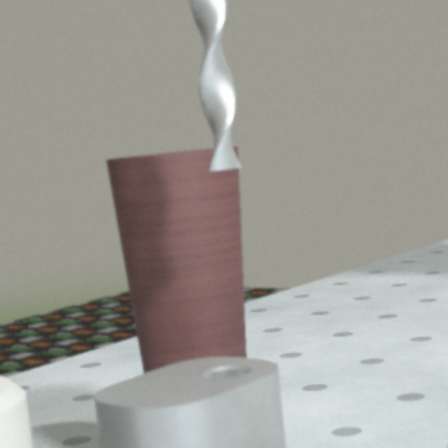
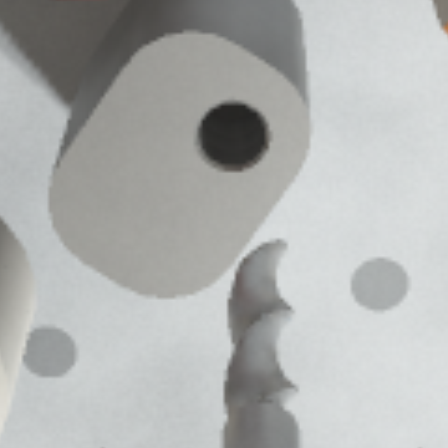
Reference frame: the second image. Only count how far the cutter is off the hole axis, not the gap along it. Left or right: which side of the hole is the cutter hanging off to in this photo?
right

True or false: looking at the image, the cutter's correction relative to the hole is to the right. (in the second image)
False
